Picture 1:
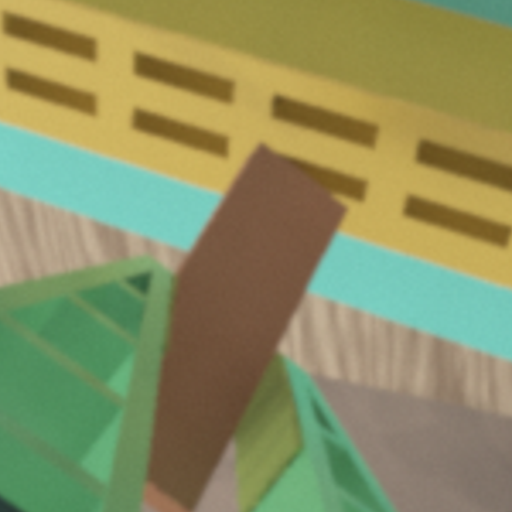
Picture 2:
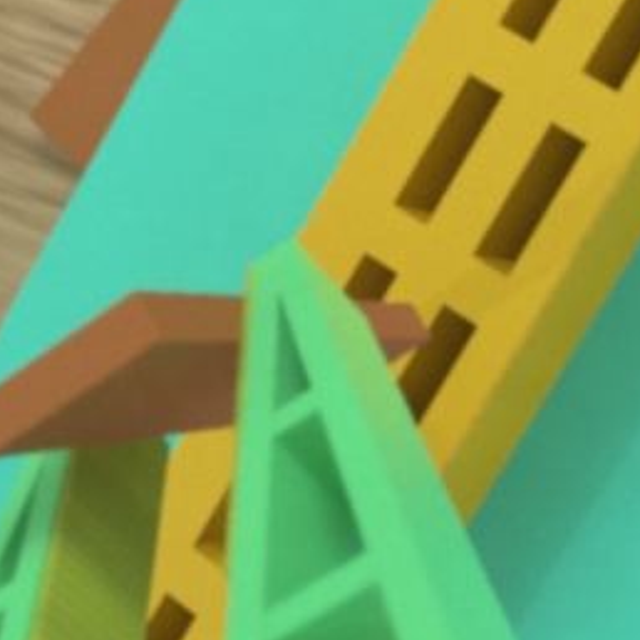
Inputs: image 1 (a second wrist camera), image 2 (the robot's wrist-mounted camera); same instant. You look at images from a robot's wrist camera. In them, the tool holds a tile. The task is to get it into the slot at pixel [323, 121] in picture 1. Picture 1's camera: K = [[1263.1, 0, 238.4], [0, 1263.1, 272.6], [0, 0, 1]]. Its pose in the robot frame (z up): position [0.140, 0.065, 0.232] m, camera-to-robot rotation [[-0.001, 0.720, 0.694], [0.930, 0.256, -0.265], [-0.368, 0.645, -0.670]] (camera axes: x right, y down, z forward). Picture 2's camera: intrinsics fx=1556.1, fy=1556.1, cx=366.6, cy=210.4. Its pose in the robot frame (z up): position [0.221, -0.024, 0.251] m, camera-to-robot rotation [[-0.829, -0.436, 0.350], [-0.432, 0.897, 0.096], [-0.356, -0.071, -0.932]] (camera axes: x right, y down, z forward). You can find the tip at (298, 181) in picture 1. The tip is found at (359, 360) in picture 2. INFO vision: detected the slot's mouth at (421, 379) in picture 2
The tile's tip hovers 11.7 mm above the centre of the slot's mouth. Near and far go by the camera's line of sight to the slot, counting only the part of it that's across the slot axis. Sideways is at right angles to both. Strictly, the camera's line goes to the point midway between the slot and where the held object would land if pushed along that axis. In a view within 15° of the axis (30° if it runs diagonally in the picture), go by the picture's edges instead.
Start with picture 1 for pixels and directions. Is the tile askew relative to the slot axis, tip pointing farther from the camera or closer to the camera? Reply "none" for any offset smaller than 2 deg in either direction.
none

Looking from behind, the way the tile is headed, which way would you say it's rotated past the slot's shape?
Clockwise.

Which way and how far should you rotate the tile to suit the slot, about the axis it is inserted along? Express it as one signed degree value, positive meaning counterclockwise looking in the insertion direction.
+26.6°

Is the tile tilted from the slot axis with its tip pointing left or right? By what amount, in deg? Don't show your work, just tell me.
0.0 deg

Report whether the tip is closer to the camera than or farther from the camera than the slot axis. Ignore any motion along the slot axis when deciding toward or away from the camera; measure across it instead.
Farther

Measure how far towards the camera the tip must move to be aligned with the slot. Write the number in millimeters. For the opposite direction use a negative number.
5
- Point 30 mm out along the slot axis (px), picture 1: (263, 226)
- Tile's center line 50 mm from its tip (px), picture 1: (184, 383)
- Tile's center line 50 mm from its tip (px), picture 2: (167, 370)
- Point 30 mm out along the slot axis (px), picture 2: (335, 387)
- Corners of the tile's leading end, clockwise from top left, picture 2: (289, 383), (412, 303), (432, 337), (307, 417)
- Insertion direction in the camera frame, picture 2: [0.36, 0.07, 0.93]
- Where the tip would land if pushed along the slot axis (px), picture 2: (391, 359)
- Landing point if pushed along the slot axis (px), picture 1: (320, 142)

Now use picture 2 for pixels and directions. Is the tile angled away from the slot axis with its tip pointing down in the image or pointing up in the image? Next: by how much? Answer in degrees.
0.0 deg

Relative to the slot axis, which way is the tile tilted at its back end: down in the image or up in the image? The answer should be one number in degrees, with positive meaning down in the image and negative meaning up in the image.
0.0
